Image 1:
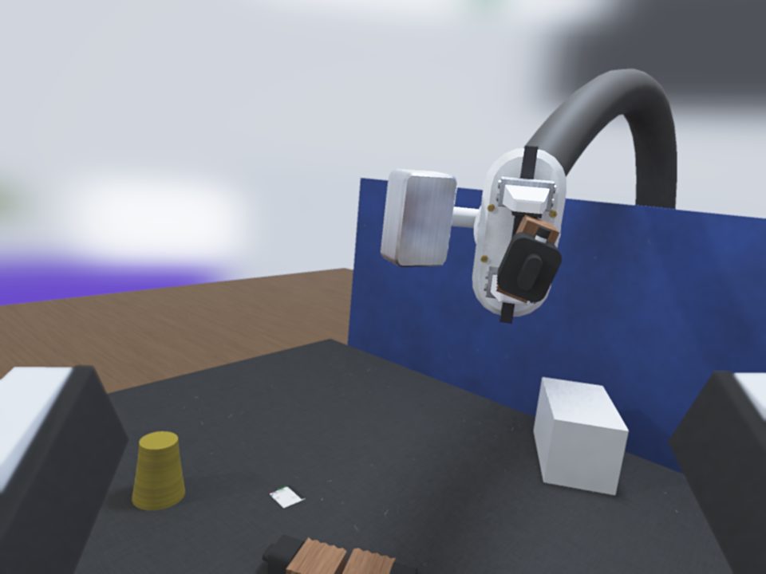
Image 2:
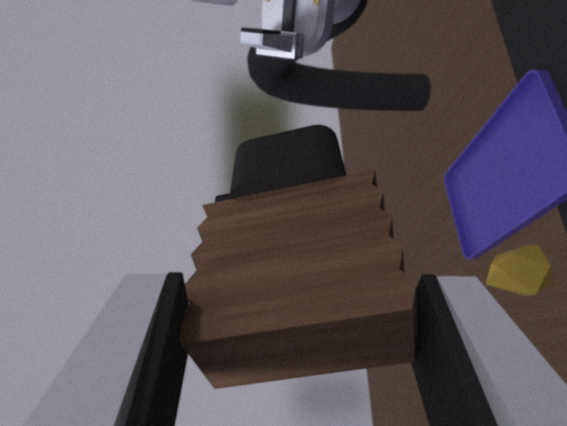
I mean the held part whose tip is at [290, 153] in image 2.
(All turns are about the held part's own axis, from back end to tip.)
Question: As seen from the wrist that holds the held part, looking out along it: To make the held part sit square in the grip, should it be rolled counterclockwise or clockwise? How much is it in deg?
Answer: Clockwise, 15.3°

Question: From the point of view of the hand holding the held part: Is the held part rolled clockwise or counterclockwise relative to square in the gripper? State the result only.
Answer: Counterclockwise
